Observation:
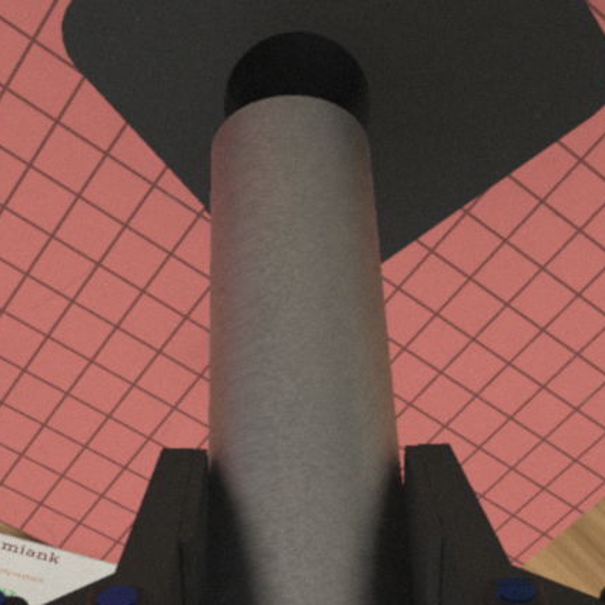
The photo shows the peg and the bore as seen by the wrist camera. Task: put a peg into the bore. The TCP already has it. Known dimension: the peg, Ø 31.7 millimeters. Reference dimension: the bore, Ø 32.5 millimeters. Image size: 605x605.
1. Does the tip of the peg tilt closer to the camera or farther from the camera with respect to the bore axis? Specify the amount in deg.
closer, 25.7°
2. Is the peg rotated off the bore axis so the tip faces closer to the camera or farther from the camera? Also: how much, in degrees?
closer, 25.7°
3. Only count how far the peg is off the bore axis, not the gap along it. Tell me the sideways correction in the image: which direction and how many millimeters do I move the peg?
Right, 2.0 mm
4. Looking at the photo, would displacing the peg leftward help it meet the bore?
No
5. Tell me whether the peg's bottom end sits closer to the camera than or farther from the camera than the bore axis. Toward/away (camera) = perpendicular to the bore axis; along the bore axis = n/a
farther
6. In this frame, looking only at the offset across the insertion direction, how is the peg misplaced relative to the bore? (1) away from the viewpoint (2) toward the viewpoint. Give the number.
1
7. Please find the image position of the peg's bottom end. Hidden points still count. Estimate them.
x=290, y=148
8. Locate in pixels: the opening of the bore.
x=297, y=106
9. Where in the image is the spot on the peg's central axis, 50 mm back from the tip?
x=299, y=358
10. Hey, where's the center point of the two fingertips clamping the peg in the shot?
x=306, y=509
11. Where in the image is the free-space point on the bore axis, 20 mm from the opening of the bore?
x=299, y=138
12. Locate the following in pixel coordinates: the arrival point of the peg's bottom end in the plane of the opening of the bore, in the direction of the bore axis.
x=288, y=110
